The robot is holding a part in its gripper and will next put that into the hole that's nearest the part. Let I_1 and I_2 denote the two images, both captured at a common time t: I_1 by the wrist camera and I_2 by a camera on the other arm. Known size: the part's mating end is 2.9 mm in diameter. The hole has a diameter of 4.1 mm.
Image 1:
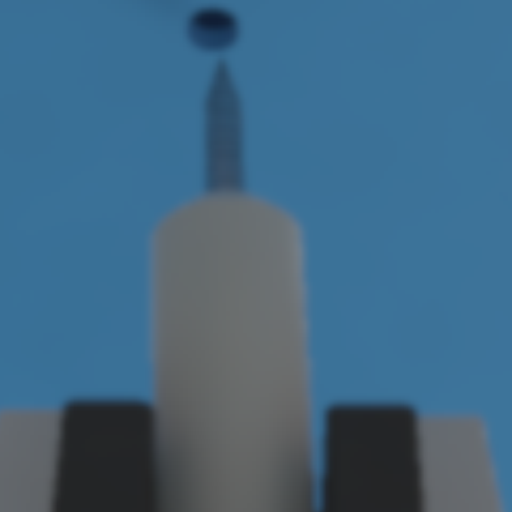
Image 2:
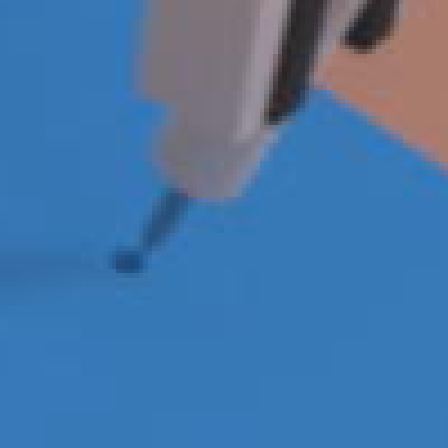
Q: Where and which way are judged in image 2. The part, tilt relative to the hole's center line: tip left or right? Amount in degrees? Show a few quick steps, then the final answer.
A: Tip at (143, 252)
20 mm back along its center line: (213, 139)
If it were straight, that would be at (162, 111)
The difference has a component of 53.4 px right
At about 9.59 px/mm, that's 53.4 / 9.59 = 5.6 mm
Its back end leans asin(5.6 / 20) = 16° that way, so its tip points left
Answer: left, 16 deg
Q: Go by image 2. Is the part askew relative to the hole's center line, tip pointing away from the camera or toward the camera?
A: away
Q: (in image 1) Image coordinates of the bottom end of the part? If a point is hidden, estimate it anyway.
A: (221, 59)
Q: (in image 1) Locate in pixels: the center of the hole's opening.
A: (213, 29)
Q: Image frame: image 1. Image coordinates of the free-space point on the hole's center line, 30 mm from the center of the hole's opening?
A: (203, 288)
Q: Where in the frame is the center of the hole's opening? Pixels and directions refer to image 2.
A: (127, 261)
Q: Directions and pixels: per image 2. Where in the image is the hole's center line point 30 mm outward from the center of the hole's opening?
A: (155, 45)
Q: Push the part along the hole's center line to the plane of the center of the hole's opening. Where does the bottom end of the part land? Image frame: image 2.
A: (142, 264)
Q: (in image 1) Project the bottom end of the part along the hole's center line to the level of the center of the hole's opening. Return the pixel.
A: (221, 46)
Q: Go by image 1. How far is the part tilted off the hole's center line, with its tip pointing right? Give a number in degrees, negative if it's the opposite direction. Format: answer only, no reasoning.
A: -3
